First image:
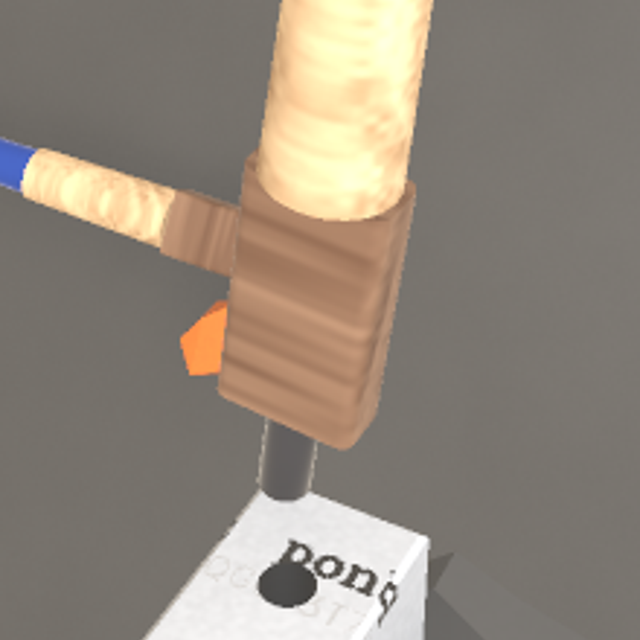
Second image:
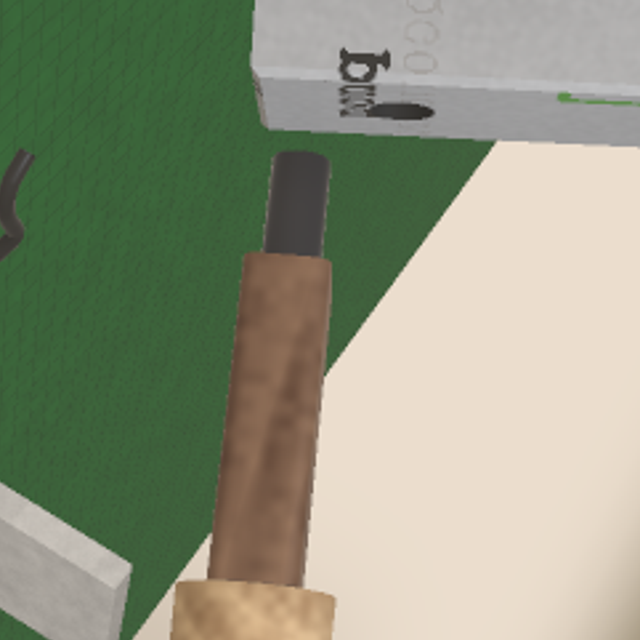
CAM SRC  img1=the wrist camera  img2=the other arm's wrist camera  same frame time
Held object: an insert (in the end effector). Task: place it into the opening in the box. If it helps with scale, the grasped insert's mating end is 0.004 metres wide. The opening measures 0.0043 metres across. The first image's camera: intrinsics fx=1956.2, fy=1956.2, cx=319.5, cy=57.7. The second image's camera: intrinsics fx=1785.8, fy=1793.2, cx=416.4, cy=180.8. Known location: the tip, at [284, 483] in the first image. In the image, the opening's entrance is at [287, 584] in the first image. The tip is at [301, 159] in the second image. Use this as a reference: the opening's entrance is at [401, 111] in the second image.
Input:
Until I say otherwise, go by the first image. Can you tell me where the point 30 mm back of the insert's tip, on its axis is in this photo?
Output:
[334, 153]

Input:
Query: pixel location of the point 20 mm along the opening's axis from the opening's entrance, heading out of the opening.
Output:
[289, 370]

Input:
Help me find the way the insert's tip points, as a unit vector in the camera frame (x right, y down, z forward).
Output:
[-0.12, 0.84, 0.52]

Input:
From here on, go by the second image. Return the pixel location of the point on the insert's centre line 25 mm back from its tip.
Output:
[261, 538]

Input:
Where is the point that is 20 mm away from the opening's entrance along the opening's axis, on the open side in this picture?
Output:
[388, 420]

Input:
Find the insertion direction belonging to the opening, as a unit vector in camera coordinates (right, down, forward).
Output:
[0.04, -0.97, 0.23]

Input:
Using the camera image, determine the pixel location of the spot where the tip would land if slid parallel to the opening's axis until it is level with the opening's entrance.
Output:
[304, 121]

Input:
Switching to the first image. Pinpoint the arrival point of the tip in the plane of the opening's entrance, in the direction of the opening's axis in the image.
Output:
[283, 509]

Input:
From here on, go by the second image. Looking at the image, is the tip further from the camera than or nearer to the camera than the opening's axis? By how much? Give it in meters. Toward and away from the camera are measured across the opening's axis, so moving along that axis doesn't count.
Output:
Further, 0.0039 m

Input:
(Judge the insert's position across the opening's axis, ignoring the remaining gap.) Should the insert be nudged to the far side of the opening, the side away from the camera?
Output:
No

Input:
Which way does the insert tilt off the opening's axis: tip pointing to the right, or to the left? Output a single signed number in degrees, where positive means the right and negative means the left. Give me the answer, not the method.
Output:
2.5

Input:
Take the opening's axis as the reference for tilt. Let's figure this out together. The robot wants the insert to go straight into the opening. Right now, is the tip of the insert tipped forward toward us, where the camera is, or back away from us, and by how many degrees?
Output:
Back away from us, 5.5 degrees.

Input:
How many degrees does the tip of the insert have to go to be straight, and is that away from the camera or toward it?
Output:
5.5°, toward the camera
